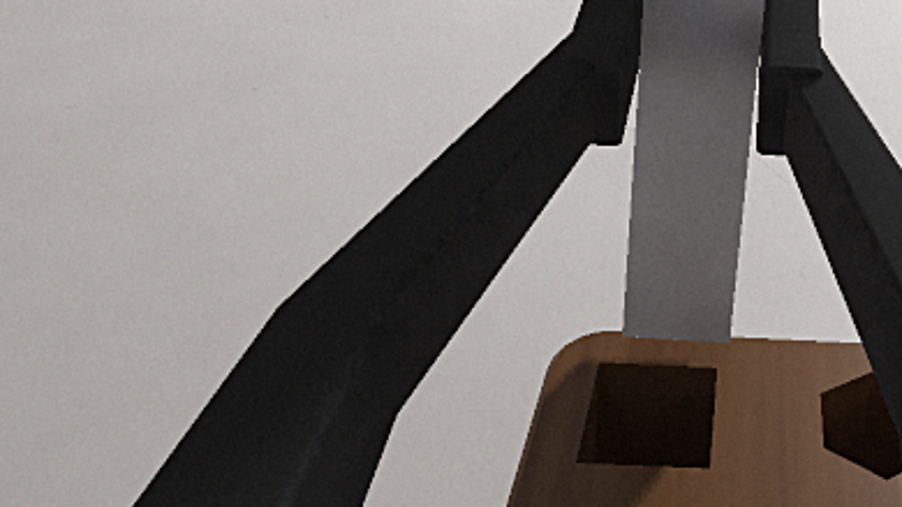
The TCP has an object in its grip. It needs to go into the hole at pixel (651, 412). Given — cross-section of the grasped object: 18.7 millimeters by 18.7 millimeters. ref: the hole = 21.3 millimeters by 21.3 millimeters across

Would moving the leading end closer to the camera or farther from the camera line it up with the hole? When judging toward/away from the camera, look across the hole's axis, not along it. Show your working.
Leading end at x=680, y=303, hole at x=651, y=412
Gap along the axis ≈ 9.0 mm
Pushed straight in, it lands at x=678, y=344
Its miss has a component of 67.8 px farther from the camera
Scale that way ≈ 4.31 px/mm
Offset = 67.8 / 4.31 = 15.7 mm
=> Closer
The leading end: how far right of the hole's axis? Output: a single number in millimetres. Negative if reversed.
4.0
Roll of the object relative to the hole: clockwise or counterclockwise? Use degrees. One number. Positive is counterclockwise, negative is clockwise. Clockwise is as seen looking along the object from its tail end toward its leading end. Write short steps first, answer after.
Across its leading end, its midline runs from x=629, y=300 to x=731, y=307
Matched to the hole, that would run from x=629, y=300 to x=731, y=307
So it's rolled about 0°
=> 0
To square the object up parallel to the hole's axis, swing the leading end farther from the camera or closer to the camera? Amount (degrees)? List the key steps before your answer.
If it were straight, the object would be seen about 50° from end-on
It's seen about 50° from end-on
Its tail end leans 50 - 50 = 0°
=> 0°
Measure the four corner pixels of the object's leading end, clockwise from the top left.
x=636, y=266, x=733, y=272, x=729, y=344, x=622, y=338
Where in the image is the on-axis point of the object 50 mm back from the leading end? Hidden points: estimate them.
x=701, y=58
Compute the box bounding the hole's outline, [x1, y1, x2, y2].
[575, 362, 717, 468]
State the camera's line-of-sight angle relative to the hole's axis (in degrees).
45°
